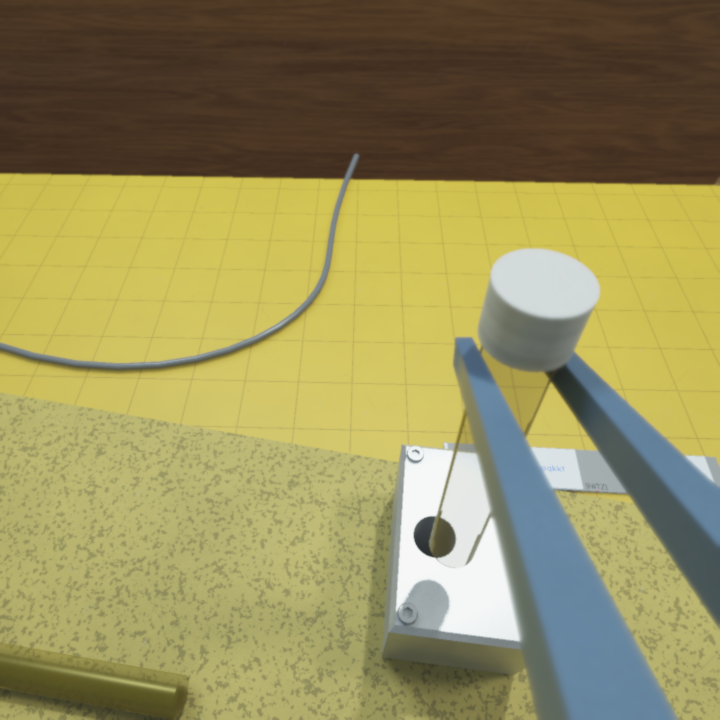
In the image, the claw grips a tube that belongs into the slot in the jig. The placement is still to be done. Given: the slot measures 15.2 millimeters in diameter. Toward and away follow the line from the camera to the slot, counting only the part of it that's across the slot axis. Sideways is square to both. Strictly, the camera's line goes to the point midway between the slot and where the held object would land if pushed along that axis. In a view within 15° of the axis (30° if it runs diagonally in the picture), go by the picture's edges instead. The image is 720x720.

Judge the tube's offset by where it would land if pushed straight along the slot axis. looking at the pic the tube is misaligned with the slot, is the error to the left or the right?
to the right
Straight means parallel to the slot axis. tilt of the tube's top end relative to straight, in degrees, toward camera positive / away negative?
-3°
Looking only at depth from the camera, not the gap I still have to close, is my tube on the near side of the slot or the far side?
It's on the near side.
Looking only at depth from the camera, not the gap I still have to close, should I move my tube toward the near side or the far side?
Toward the far side.
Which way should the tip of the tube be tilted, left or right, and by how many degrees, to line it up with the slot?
Left, 2 degrees
